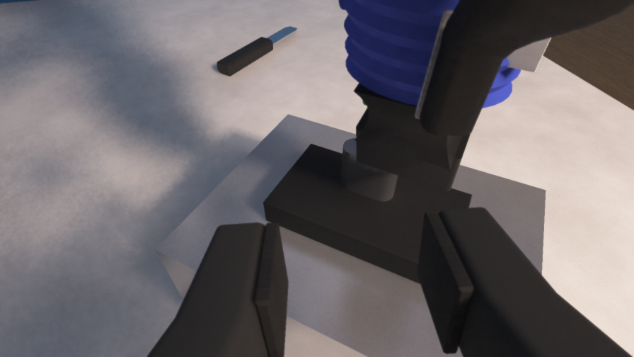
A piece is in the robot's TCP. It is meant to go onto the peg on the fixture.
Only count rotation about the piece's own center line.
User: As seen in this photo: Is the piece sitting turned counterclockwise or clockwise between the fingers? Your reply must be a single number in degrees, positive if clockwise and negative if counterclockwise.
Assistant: 27

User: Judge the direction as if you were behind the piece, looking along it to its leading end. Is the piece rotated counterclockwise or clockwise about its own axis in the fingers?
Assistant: clockwise

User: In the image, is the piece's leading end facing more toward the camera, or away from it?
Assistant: away

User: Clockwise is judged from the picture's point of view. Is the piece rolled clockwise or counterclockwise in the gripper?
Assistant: clockwise

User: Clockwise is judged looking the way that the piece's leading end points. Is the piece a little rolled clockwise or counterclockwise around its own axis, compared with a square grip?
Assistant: clockwise
